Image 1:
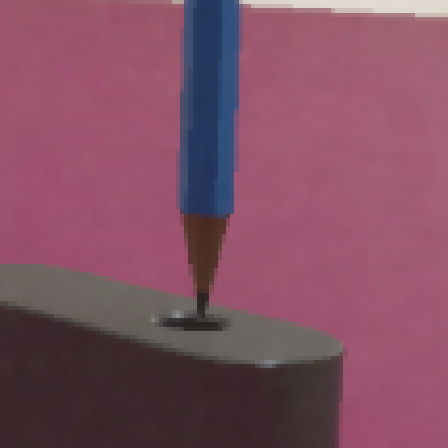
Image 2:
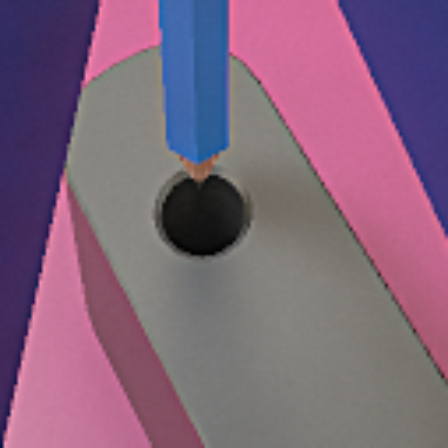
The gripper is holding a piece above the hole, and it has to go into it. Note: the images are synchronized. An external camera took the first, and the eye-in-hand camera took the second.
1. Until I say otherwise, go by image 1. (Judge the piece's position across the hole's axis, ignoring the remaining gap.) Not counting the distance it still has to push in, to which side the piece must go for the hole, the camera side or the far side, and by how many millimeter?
To the far side, 2 mm.
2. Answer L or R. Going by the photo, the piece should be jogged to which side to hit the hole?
L
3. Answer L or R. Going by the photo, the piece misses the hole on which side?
R
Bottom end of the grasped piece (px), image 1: (201, 316)
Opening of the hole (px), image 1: (191, 321)
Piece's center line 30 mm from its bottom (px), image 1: (209, 99)
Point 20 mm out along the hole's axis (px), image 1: (197, 178)
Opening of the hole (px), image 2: (203, 211)
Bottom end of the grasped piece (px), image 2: (199, 183)
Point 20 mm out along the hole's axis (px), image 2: (200, 135)
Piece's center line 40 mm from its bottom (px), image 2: (194, 22)
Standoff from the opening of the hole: 1 mm
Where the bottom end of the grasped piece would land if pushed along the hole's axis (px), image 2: (200, 188)
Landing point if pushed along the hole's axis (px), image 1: (201, 325)
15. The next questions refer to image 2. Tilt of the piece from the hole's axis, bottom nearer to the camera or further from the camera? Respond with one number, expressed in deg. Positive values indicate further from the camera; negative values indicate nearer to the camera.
1
